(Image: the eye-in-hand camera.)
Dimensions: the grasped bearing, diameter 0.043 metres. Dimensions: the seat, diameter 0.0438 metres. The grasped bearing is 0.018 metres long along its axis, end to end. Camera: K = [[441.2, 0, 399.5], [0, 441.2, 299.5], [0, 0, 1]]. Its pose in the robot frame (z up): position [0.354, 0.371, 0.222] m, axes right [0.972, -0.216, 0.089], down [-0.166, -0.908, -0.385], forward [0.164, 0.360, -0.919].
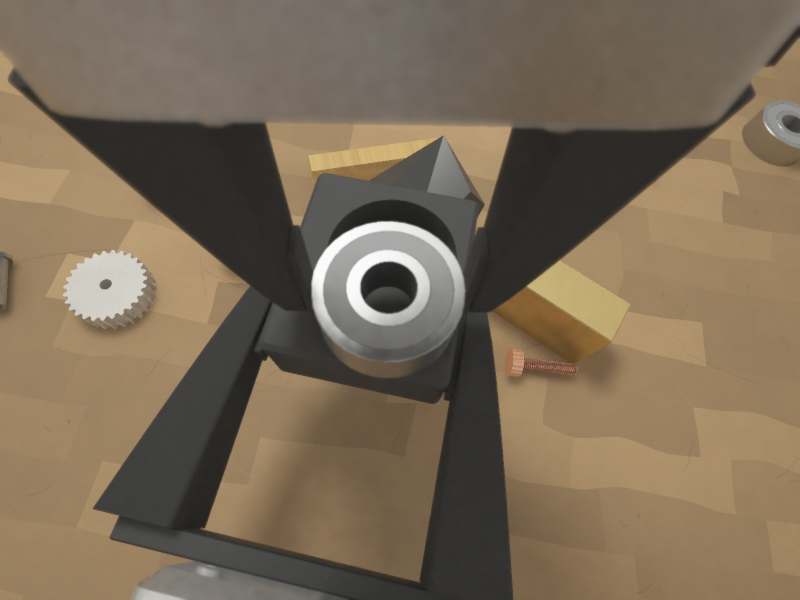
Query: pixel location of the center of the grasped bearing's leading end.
(388, 310)
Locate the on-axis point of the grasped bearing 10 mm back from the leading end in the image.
(388, 297)
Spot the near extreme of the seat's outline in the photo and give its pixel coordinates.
(391, 313)
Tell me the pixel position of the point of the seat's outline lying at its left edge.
(326, 252)
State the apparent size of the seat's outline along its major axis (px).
130
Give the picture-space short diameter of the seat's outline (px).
113
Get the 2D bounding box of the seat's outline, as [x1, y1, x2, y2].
[326, 199, 456, 313]
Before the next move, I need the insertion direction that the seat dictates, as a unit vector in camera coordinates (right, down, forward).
[-0.03, 0.40, 0.92]
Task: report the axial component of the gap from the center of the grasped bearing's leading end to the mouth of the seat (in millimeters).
2
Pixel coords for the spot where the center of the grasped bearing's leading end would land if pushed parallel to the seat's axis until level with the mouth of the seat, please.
(388, 312)
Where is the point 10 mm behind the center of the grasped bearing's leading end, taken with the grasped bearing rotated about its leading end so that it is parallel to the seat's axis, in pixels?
(388, 297)
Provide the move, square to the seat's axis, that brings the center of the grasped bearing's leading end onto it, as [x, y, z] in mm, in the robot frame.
[5.7, 20.6, -0.3]
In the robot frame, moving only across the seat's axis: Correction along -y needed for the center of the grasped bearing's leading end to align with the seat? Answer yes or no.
no
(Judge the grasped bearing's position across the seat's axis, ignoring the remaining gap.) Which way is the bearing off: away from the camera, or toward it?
toward
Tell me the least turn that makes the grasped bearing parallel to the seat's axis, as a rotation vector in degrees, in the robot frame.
[0, 0, 0]
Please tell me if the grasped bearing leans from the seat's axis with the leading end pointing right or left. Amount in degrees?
1° left
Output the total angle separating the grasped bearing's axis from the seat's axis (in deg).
1
